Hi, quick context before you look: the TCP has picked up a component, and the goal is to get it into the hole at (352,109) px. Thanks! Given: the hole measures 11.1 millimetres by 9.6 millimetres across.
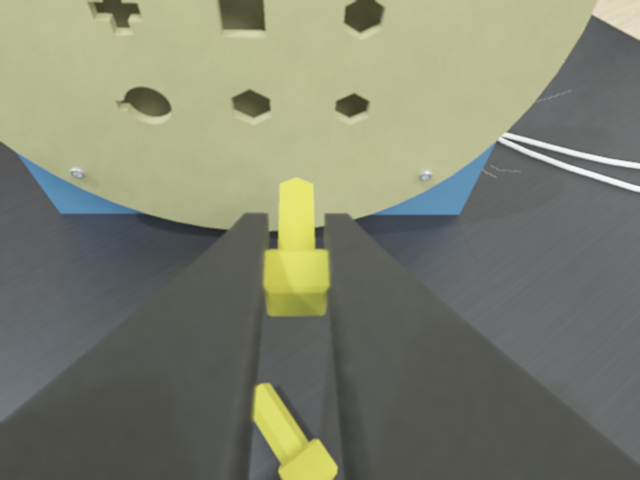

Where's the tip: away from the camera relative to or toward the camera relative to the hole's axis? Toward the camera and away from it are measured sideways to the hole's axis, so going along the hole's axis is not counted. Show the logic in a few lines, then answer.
Tip at [296, 189], hole at [352, 109]
Gap along the axis ≈ 23.9 mm
Pushed straight in, it lands at [296, 126]
Its miss has a component of 14.1 px away from the camera
Scale that way ≈ 2.78 px/mm
Offset = 14.1 / 2.78 = 5.1 mm
Answer: Away
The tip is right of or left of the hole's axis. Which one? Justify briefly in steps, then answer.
Tip at [296, 189], hole at [352, 109]
Gap along the axis ≈ 23.9 mm
Pushed straight in, it lands at [296, 126]
Its miss has a component of 56.4 px left
Scale that way ≈ 3.51 px/mm
Offset = 56.4 / 3.51 = 16.1 mm
Answer: Left
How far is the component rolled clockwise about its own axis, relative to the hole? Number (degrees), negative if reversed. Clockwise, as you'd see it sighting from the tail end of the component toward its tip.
0
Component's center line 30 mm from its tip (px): [296, 292]
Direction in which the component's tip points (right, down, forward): [-0.03, -0.83, 0.56]
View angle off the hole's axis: 39 deg
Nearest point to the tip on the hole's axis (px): [358, 172]
